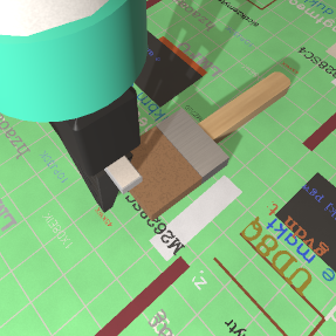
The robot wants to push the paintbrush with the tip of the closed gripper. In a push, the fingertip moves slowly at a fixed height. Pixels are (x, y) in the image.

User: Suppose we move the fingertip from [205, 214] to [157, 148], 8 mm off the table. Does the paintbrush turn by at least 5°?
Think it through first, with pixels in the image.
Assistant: In the image, it goes mostly up.
The center of mass is at [196, 141].
The push's line passes left of the center of mass.
Pushing up, left of the center of mass, turns it clockwise.
Answer: Yes
